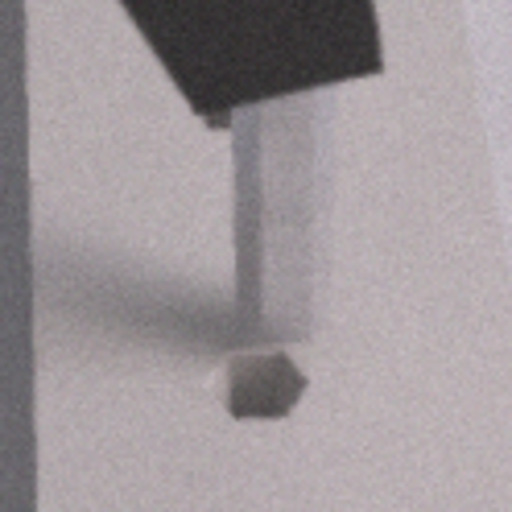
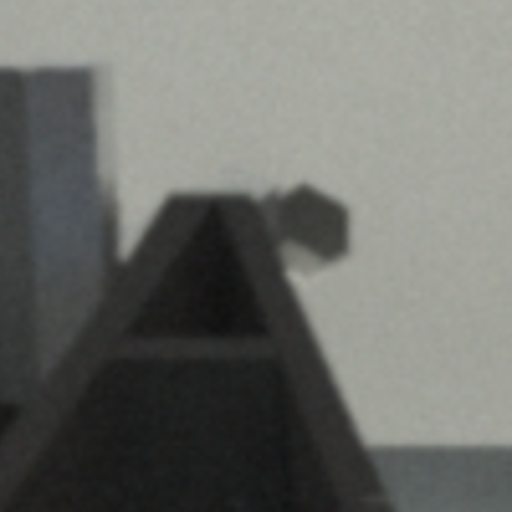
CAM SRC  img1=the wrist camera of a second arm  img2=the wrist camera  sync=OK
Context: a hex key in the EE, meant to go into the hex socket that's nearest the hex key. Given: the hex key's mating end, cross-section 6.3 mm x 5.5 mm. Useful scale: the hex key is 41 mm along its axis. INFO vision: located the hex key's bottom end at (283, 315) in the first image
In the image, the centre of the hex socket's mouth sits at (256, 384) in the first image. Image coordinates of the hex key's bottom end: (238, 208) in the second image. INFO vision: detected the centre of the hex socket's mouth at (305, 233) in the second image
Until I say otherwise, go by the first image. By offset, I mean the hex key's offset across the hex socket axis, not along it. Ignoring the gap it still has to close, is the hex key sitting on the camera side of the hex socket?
No
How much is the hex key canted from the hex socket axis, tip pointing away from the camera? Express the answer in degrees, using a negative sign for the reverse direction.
0
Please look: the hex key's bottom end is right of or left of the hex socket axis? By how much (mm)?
1.8 mm right
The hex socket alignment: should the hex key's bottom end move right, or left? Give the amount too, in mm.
1.8 mm left
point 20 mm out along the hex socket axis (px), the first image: (255, 157)
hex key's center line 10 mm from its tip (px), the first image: (283, 205)
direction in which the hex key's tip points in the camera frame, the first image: [-0.02, 0.58, 0.81]
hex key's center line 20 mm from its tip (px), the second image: (155, 264)
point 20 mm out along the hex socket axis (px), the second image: (234, 290)
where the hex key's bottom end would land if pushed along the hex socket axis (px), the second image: (246, 203)
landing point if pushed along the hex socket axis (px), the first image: (283, 339)
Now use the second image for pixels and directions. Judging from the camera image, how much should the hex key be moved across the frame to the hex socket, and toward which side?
3.9 mm toward the right
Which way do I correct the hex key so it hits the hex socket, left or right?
right
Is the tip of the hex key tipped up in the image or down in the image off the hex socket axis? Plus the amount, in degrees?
0°
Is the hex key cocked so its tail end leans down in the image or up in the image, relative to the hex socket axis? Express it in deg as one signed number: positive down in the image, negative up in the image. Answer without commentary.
0
